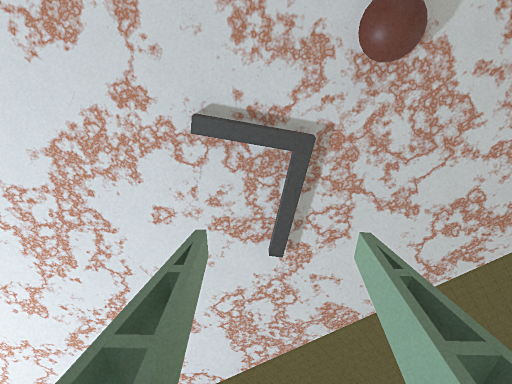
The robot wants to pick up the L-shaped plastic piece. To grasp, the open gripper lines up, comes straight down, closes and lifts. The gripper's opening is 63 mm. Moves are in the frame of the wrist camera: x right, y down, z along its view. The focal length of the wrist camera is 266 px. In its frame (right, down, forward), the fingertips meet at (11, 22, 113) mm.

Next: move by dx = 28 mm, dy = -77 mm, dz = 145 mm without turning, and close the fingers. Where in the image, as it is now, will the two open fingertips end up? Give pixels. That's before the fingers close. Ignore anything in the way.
(263, 135) and (329, 135)

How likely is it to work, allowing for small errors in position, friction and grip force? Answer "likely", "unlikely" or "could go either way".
unlikely

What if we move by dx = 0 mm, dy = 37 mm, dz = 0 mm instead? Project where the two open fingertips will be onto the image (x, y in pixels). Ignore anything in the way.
(207, 329) and (356, 332)

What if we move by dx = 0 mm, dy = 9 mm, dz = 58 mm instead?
(224, 239) and (322, 241)

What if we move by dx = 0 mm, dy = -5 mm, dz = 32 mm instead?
(218, 222) and (334, 224)

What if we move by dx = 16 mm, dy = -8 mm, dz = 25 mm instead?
(247, 217) and (369, 219)

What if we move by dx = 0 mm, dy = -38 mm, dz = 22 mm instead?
(215, 158) and (340, 160)

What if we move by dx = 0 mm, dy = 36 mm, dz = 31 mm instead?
(217, 298) and (334, 301)

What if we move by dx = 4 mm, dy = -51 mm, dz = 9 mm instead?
(220, 127) and (357, 128)
